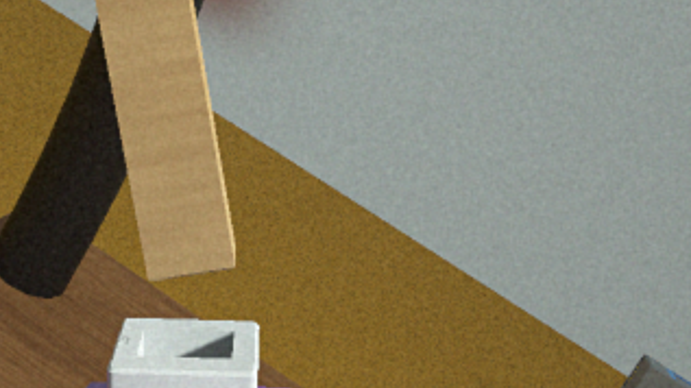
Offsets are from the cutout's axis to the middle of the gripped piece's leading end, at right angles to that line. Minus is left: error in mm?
0.7 mm
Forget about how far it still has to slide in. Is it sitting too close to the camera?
No
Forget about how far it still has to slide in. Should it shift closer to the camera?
Yes
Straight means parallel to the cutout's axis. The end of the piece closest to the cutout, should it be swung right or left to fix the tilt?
It should be swung left.
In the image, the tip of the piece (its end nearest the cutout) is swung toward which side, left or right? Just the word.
right
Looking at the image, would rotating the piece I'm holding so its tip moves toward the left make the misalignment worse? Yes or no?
No
